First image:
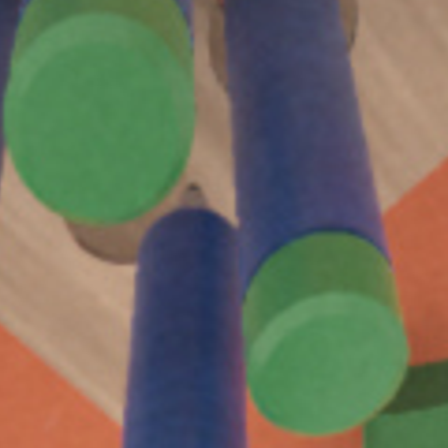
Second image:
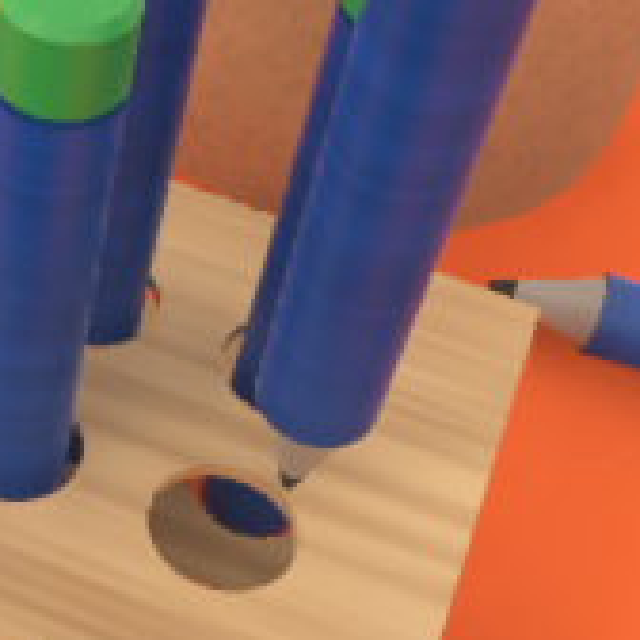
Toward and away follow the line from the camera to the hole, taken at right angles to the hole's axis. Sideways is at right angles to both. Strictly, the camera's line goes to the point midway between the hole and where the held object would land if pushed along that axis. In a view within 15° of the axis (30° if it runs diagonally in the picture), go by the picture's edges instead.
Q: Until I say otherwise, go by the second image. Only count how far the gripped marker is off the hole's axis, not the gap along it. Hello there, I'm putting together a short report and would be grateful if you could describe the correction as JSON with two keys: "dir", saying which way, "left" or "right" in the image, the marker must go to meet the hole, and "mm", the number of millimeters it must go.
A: {"dir": "left", "mm": 4.9}

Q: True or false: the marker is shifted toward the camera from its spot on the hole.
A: False

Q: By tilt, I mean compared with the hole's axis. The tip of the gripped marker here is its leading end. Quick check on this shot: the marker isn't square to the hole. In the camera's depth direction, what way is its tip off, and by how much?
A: Away from the camera, 2°

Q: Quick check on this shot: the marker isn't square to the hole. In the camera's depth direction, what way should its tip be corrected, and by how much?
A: Toward the camera, 2°

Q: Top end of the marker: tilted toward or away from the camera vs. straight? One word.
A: toward
